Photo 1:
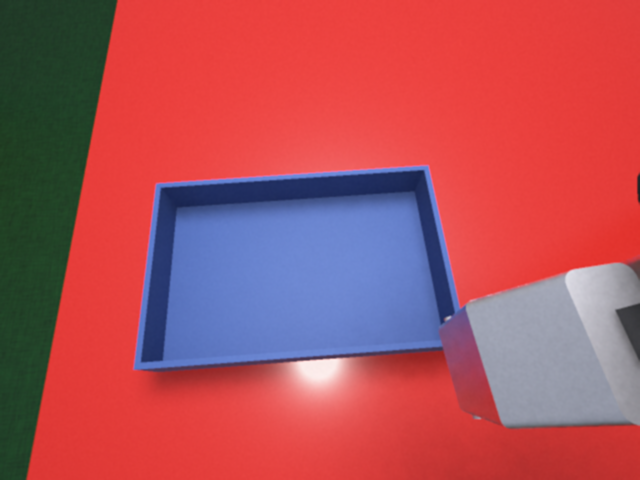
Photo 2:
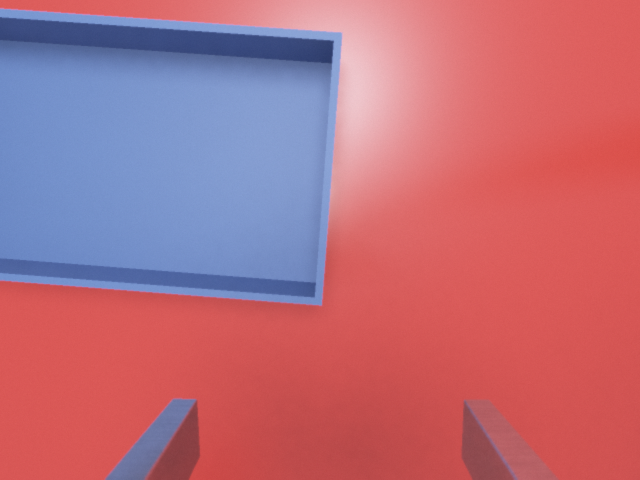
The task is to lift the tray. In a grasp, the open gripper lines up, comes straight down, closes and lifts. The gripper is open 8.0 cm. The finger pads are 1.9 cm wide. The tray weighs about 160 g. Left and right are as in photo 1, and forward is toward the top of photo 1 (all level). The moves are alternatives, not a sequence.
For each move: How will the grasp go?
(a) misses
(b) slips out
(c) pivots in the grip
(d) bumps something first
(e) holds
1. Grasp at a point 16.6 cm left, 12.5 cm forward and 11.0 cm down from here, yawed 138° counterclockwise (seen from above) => e
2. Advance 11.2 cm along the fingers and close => a
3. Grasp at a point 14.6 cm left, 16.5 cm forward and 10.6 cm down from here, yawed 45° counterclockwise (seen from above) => d
